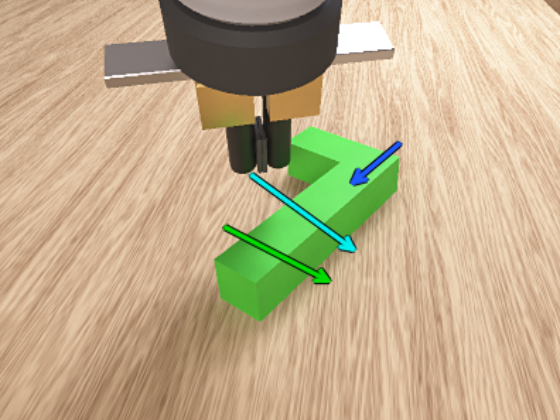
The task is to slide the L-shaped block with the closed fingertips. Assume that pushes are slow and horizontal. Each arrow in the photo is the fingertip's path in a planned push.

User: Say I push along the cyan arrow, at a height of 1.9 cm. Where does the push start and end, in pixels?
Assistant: From [252, 175] to [352, 249]

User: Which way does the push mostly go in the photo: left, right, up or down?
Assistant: right

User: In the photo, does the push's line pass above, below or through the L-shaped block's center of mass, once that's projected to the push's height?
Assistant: Below it

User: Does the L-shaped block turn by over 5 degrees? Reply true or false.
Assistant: true
